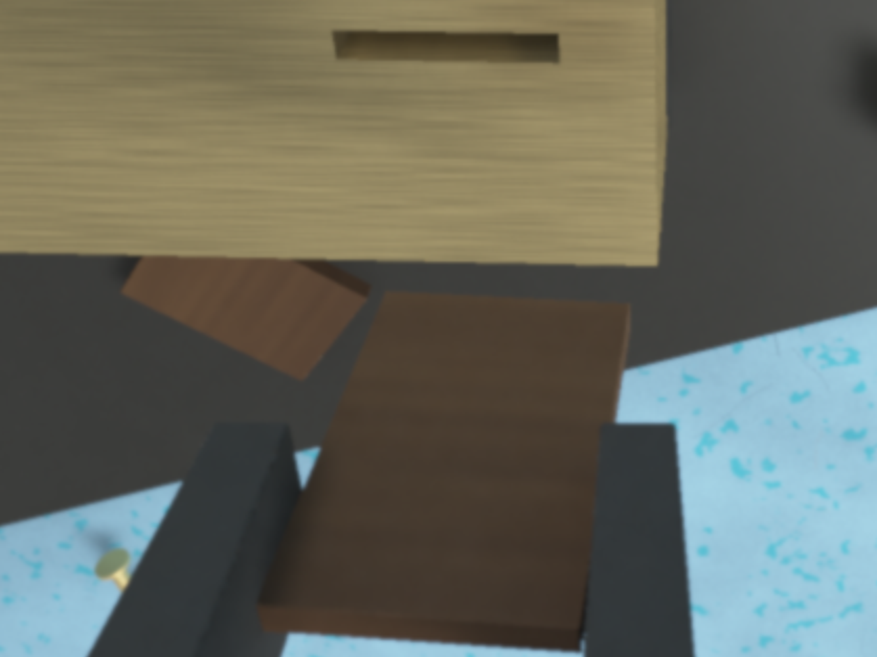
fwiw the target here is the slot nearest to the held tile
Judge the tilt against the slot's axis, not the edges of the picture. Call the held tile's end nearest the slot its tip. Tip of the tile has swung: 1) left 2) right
2
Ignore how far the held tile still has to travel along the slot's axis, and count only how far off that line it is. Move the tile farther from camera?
No
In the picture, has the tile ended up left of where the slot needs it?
No
